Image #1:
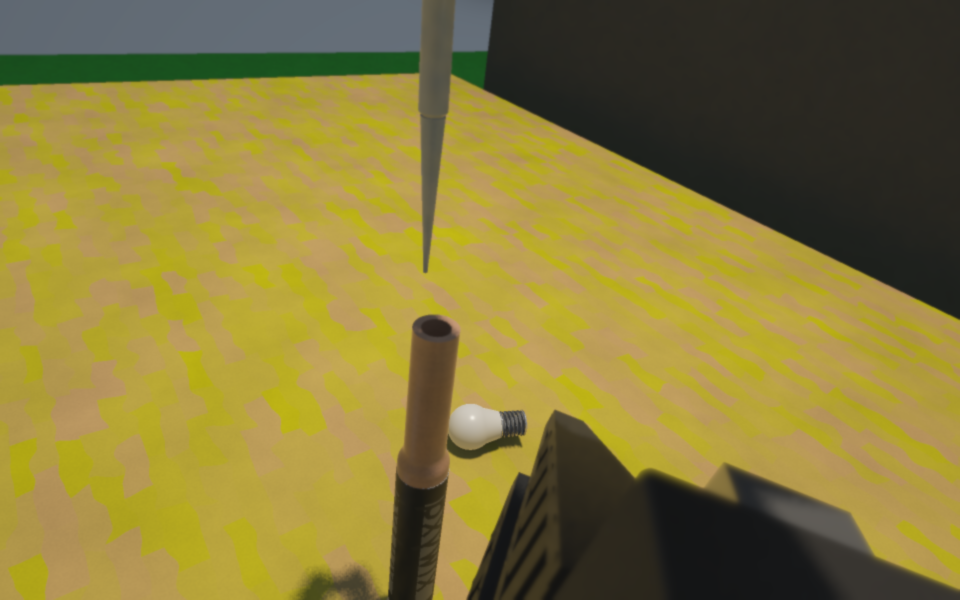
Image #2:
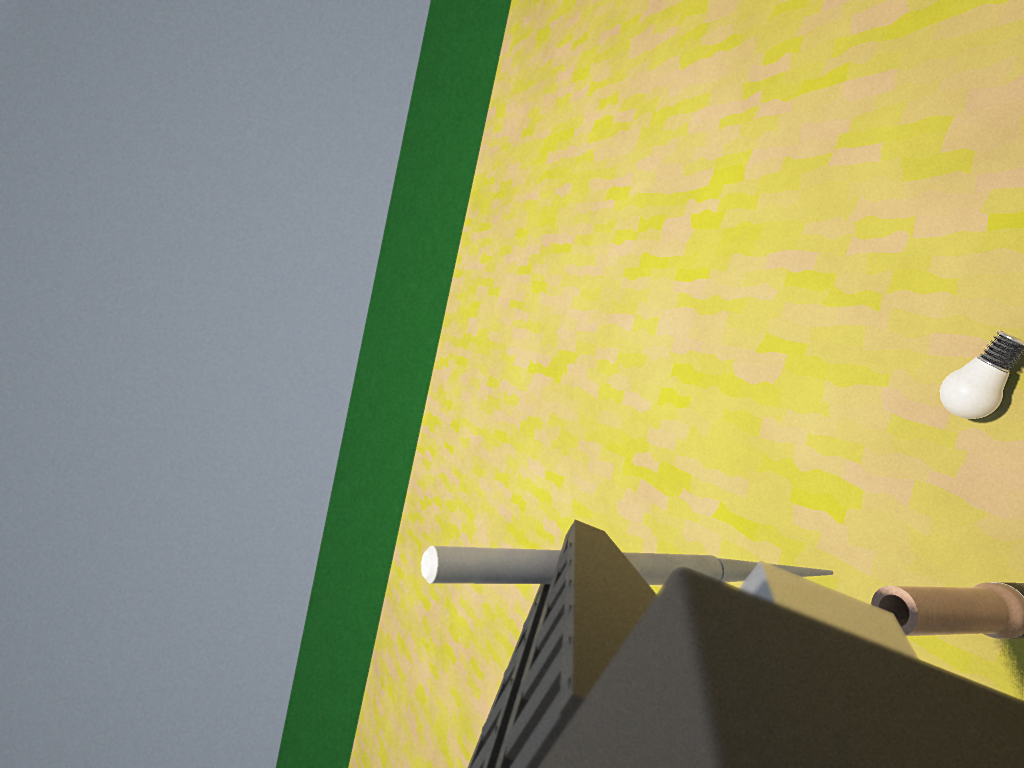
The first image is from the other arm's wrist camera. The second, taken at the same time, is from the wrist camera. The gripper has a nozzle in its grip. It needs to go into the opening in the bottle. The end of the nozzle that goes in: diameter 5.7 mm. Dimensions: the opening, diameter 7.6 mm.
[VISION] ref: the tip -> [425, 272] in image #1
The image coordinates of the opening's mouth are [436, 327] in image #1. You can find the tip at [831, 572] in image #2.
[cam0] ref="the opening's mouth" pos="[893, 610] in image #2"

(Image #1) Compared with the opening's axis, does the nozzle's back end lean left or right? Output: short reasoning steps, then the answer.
Tip at [425, 272]
50 mm back along its center line: [435, 65]
If it were straight, that would be at [442, 66]
The difference has a component of 6.5 px left
At about 4.8 px/mm, that's 6.5 / 4.8 = 1.4 mm
Its back end leans asin(1.4 / 50) = 2° that way, so its tip points right
=> left

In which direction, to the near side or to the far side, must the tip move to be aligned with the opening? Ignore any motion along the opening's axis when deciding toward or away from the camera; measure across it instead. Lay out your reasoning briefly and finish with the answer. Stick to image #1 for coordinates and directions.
Image #1: tip at [425, 272], opening at [436, 327]
Image #2: tip at [831, 572], opening at [893, 610]
Let g be the gap along the axis, d the offset away from image #1's camera, and s the offset to the right in image #1
s ≈ -3.9 mm
In image #1 it looks 13.7 mm out along the axis: 0.82 g + 0.58 d + 0.01 s = 13.7
In image #2 it looks -9.3 mm across the axis (down is positive): -0.87 d - 0.49 s = -9.3
Solving: g = 7.6 mm, d = 12.9 mm
=> near side

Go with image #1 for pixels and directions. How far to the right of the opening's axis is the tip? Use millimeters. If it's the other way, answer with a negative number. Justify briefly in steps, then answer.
Tip at [425, 272], opening at [436, 327]
Gap along the axis ≈ 7.8 mm
Pushed straight in, it lands at [423, 298]
Its miss has a component of 15.7 px left
Scale that way ≈ 4.02 px/mm
Offset = 15.7 / 4.02 = 3.9 mm
=> -3.9

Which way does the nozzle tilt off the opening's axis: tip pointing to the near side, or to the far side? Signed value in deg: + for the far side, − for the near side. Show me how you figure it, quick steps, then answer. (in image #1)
Tip at [425, 272]
50 mm back along its center line: [435, 65]
If it were straight, that would be at [442, 66]
The difference has a component of 0.3 px to the far side
At about 1.05 px/mm, that's 0.3 / 1.05 = 0.3 mm
Its back end leans asin(0.3 / 50) = 0° that way
=> 0
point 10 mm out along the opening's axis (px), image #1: [439, 292]
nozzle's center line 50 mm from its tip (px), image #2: [679, 569]
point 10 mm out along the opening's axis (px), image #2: [868, 610]
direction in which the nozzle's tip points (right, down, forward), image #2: [0.89, 0.14, 0.44]
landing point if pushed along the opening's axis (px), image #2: [850, 573]

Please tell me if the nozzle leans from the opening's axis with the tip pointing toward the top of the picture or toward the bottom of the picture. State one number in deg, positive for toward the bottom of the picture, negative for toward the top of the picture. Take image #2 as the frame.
-1
